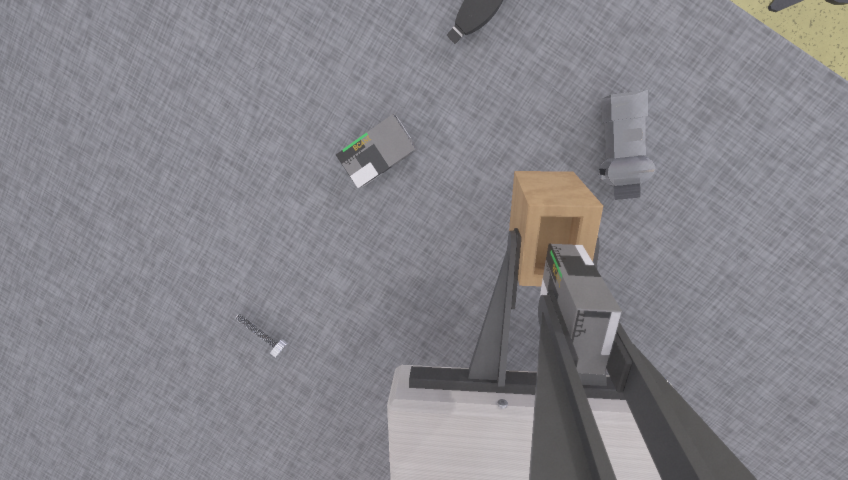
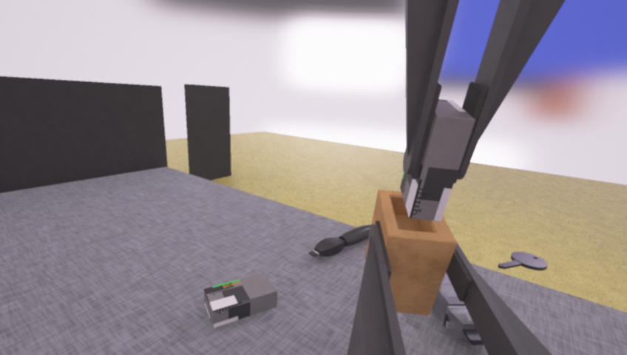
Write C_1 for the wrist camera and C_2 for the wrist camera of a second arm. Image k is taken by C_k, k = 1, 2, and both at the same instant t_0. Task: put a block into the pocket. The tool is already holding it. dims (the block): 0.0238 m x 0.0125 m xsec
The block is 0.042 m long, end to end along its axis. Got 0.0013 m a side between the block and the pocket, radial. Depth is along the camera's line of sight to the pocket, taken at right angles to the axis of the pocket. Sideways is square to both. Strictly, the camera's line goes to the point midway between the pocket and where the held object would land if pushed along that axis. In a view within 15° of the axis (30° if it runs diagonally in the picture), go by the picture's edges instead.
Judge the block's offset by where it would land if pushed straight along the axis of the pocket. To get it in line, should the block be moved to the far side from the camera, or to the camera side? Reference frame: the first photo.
To the camera side, 5.3 mm.

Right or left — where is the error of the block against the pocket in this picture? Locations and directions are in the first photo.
Left
